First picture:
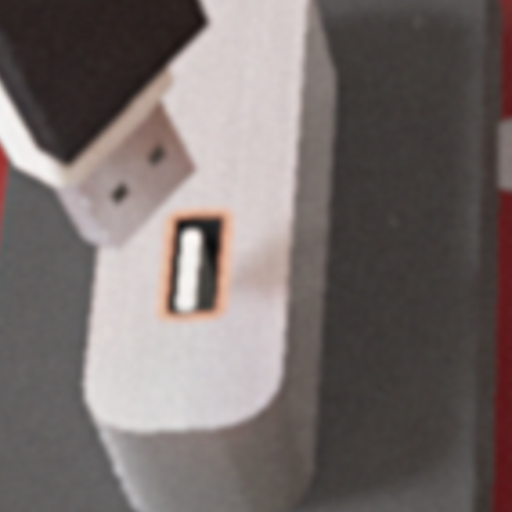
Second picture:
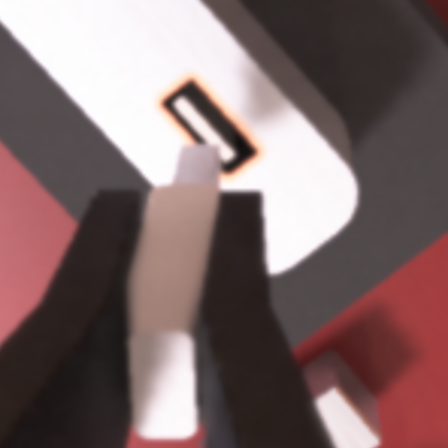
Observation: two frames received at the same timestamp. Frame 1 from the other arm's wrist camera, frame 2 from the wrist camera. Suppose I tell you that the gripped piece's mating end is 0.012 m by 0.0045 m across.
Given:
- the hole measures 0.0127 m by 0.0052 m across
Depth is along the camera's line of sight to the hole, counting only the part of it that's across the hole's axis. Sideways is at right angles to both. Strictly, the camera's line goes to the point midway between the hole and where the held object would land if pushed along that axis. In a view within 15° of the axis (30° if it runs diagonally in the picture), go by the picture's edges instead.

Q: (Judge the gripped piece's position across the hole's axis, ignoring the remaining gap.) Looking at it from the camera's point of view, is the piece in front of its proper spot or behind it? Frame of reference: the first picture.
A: front
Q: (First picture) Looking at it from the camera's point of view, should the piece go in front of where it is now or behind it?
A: behind
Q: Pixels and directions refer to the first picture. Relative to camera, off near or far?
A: Near
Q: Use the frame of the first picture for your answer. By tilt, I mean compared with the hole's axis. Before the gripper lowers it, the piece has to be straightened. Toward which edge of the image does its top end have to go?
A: Right
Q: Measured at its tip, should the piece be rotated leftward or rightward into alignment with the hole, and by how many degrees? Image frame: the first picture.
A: Leftward, 6°
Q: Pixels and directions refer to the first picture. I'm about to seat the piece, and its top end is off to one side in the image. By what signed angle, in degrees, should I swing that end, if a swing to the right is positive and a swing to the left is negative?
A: 6°
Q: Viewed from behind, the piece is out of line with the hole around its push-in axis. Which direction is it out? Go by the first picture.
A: Clockwise
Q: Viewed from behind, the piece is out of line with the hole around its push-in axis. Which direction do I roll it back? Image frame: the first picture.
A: Counterclockwise
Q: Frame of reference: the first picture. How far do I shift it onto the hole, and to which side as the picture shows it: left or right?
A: 2.9 mm to the right
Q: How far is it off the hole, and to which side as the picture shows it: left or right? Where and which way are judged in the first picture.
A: 2.9 mm to the left
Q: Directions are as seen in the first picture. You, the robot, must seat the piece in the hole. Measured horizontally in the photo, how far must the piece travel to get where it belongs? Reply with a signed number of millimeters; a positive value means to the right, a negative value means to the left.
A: +2.9 mm
